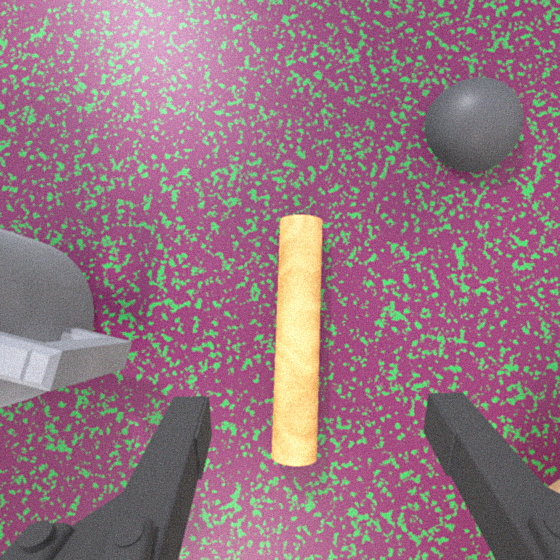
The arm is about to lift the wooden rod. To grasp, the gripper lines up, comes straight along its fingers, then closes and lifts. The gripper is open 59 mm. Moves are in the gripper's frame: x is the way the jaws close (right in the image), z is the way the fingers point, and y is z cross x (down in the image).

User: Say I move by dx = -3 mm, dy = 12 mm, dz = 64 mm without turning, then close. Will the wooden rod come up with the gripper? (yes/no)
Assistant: yes

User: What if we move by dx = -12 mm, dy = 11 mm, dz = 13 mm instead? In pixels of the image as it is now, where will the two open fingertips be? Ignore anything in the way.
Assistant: (183, 416) and (369, 413)

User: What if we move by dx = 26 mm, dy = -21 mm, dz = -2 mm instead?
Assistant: (304, 351) and (540, 348)
